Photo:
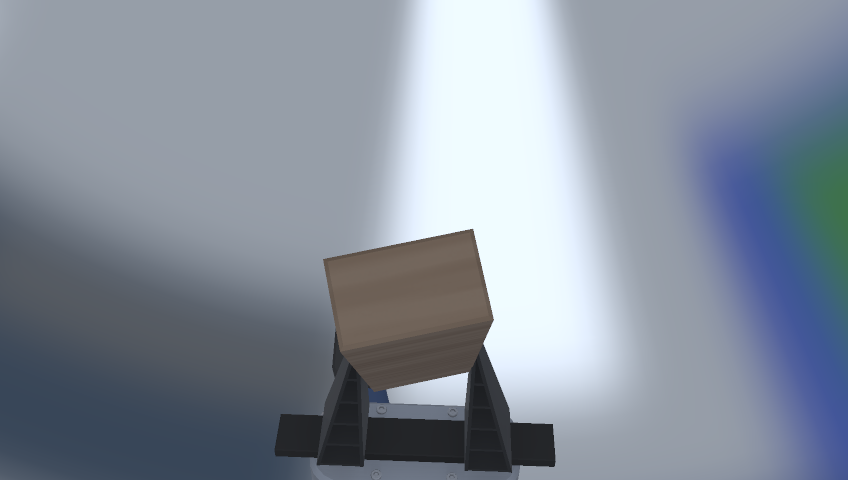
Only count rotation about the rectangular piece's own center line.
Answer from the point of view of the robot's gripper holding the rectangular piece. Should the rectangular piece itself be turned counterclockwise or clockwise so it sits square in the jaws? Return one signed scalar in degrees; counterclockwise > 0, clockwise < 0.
14
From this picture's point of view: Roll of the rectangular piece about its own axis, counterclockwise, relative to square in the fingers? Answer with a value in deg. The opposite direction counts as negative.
14
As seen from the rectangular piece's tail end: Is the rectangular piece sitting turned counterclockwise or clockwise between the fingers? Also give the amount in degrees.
clockwise, 14°
